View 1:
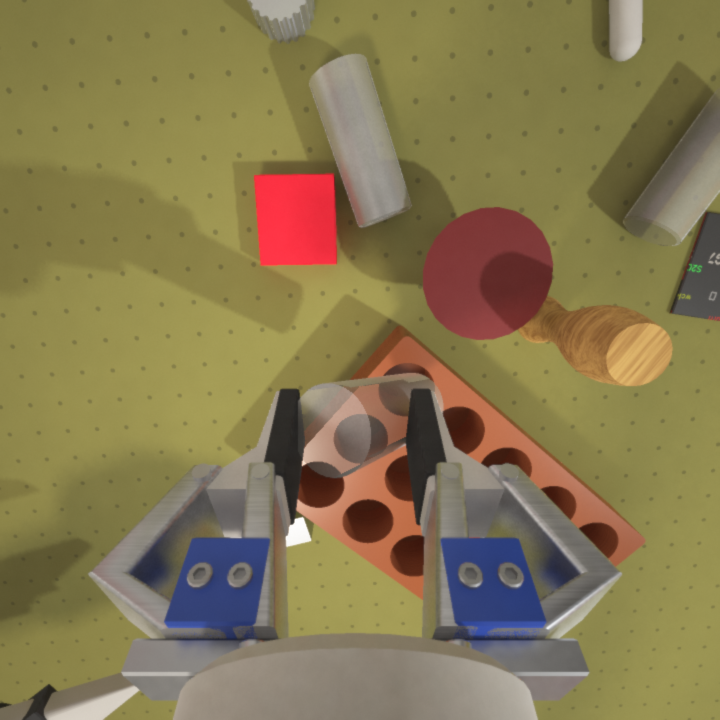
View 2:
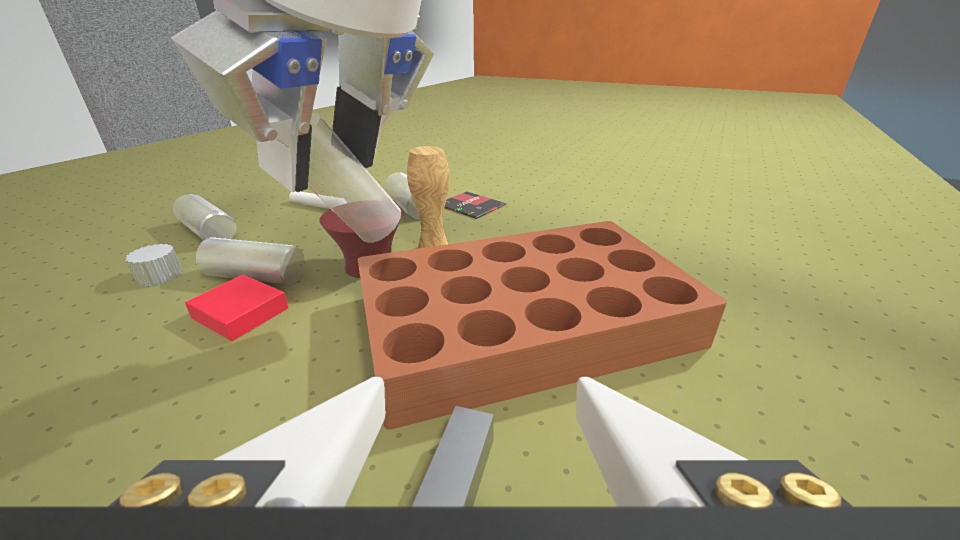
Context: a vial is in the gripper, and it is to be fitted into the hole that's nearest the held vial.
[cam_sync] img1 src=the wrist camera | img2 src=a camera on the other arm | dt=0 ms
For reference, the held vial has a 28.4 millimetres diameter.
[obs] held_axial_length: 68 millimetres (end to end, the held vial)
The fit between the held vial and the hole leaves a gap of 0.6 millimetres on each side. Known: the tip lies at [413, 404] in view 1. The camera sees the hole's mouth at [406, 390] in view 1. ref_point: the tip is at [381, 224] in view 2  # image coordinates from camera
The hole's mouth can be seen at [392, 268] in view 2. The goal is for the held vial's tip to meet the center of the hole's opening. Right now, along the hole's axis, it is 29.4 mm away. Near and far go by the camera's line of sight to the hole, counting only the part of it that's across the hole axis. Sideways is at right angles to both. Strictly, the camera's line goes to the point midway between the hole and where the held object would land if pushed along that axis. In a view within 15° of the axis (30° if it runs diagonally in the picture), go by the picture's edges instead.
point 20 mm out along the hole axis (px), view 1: [411, 404]
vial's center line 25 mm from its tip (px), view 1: [389, 411]
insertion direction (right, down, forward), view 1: [0.00, -0.27, 0.96]
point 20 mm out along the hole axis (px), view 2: [389, 239]
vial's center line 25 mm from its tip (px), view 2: [354, 195]
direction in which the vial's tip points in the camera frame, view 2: [0.44, 0.56, 0.70]
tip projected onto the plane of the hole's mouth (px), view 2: [387, 267]
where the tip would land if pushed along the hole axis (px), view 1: [405, 383]
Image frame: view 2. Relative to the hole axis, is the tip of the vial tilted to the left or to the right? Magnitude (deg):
30° right
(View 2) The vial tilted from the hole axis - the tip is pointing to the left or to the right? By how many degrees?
30° right
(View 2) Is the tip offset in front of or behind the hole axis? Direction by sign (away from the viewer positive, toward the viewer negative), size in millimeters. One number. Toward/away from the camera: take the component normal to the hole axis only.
2
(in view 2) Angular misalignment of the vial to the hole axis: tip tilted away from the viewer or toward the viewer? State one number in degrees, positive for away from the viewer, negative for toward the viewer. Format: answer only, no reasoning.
13
